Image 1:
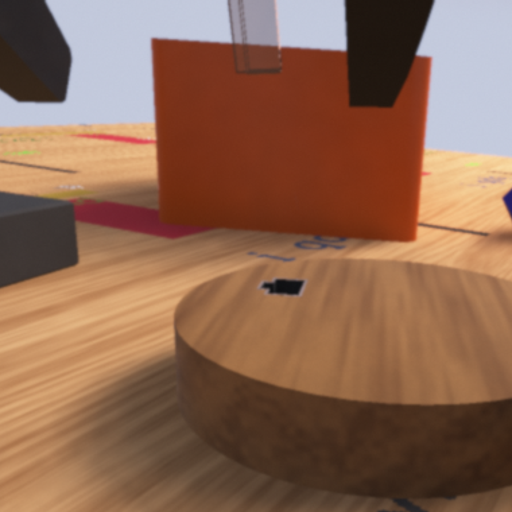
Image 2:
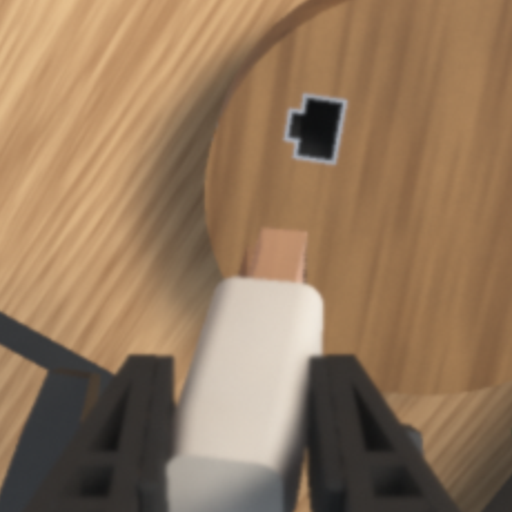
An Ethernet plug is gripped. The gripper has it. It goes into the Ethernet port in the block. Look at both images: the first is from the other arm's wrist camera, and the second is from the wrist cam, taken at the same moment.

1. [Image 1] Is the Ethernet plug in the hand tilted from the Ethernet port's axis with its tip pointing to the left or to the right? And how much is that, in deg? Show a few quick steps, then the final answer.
Tip at (264, 71)
10 mm back along its center line: (259, 15)
If it were straight, that would be at (265, 15)
The difference has a component of 5.6 px to the left
At about 5.3 px/mm, that's 5.6 / 5.3 = 1.1 mm
Its tail end leans asin(1.1 / 10) = 6° that way, so its tip points to the right
Final answer: right, 6°
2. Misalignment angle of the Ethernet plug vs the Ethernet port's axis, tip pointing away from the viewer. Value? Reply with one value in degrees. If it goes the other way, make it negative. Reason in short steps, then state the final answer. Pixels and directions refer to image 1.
If it were straight, the Ethernet plug would be seen about 91° from end-on
It's seen about 85° from end-on
Its tail end leans 91 - 85 = 6° toward the viewer, so its tip points away from the viewer
Final answer: 6
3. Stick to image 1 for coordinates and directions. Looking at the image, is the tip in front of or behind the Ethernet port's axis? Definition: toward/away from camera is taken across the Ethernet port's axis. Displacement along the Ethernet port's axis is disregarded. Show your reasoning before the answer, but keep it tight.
Image 1: tip at (264, 71), Ethernet port at (286, 286)
Image 2: tip at (284, 261), Ethernet port at (319, 129)
Let g be the gap along the axis, d the offset away from image 1's camera, and s the offset to the right in image 1
s ≈ -5.2 mm
In image 1 it looks 42.6 mm out along the axis: 0.96 g + 0.29 d + 0.01 s = 42.6
In image 2 it looks 19.6 mm out along the axis: 0.36 g - 0.93 d = 19.6
Solving: g = 45.5 mm, d = -3.5 mm
Final answer: in front
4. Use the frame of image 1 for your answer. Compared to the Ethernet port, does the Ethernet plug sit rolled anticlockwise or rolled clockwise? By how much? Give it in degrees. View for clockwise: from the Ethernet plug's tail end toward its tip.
anticlockwise, 8°
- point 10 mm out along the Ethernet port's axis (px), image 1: (287, 243)
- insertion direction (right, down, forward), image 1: [-0.06, 0.94, 0.34]
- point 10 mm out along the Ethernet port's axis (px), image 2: (319, 149)
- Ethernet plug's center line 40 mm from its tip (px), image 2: (236, 459)
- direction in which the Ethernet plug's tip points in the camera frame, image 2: [0.17, -0.45, 0.88]
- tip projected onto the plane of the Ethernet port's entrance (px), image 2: (292, 146)
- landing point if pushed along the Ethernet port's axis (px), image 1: (263, 290)
